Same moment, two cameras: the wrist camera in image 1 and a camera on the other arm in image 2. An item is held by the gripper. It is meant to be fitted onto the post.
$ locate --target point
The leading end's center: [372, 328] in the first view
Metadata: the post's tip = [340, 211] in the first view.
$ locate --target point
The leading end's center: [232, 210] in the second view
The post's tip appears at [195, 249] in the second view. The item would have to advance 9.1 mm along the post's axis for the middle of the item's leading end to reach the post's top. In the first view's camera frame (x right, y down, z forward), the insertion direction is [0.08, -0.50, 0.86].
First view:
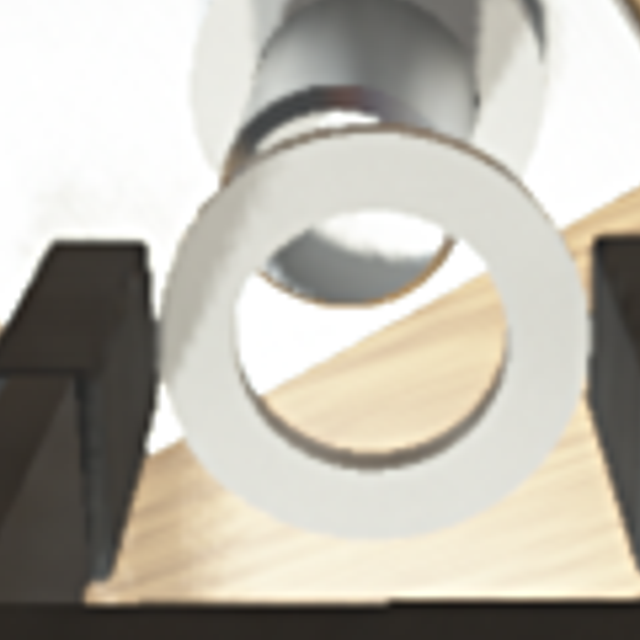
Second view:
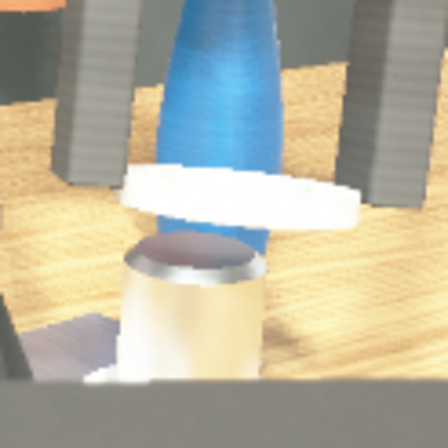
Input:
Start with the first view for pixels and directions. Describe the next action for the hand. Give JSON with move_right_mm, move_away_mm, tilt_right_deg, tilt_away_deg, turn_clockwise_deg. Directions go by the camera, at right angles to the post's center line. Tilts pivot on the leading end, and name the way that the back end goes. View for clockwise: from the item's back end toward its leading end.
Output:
{"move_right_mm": -5.0, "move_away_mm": -6.6, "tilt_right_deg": -3, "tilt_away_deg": 9, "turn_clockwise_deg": 0}
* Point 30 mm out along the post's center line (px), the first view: [304, 370]
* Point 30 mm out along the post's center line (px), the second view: [206, 72]
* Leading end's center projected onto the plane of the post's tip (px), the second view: [228, 263]
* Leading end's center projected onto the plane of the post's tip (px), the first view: [379, 283]
